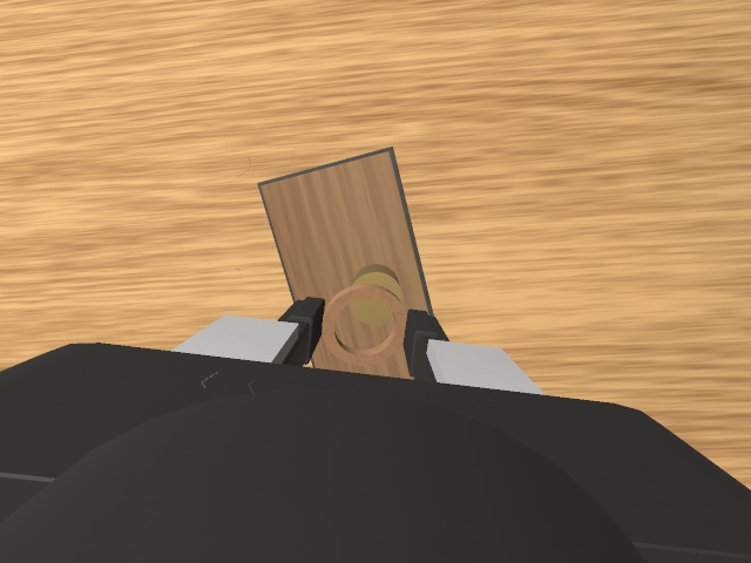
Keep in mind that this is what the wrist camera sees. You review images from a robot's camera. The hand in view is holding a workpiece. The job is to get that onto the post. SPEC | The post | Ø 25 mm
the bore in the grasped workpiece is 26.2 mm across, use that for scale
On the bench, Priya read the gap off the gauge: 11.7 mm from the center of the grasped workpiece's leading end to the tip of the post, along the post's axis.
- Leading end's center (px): (364, 322)
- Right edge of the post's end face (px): (403, 299)
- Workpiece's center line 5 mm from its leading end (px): (365, 327)
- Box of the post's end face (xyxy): [348, 272, 402, 325]
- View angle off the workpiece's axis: 26 deg
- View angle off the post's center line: 12 deg
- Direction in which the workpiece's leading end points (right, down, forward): [-0.17, -0.31, 0.93]
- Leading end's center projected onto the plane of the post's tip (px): (364, 315)
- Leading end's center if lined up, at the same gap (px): (375, 304)
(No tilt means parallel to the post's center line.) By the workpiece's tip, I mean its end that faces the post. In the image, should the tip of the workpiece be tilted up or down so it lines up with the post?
down
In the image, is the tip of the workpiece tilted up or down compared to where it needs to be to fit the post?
up
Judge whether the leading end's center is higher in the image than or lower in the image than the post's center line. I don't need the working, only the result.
Lower
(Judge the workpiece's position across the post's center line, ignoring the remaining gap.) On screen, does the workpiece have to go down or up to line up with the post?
Up
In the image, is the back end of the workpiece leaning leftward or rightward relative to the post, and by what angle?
Rightward, 9°
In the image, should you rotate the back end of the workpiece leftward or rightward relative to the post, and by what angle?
Leftward, 9°
